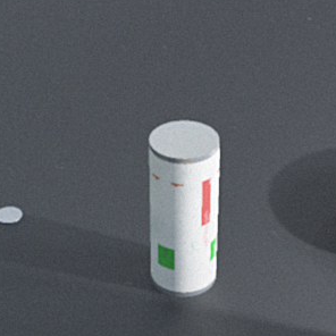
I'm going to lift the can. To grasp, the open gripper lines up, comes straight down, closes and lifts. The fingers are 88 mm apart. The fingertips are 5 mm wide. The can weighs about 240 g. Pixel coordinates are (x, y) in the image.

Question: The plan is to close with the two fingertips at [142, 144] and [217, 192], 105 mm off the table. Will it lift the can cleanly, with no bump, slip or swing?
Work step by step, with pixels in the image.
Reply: Way in: clear.
The fingers overlap it by 29 mm from their tips.
Width at the pads: 54 mm
Once gripped, the pads press on it head-on.
Weight: about 240 g
Center of mass: [183, 210], 2 mm horizontally from the middle of where it's gripped
The pads can hold that.
Answer: Yes.
